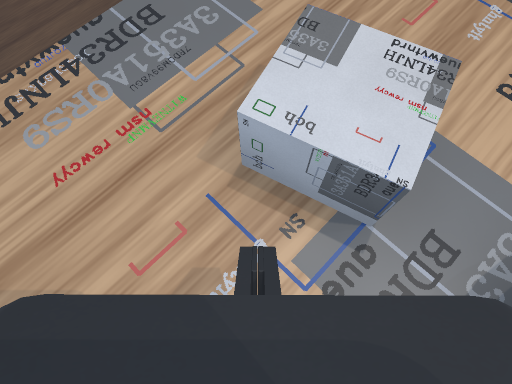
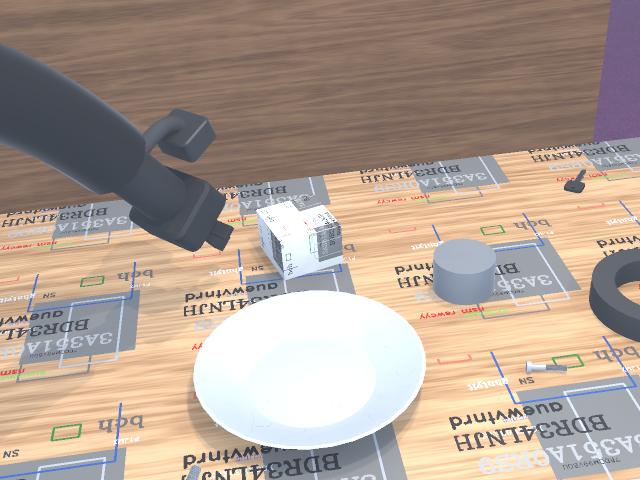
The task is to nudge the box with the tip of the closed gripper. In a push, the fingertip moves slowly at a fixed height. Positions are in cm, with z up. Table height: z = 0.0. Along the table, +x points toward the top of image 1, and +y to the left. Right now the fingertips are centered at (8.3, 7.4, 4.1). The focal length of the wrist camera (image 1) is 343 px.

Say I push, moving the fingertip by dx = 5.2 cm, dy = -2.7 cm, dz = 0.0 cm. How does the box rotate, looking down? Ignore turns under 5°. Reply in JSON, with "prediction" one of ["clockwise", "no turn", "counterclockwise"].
{"prediction": "no turn"}
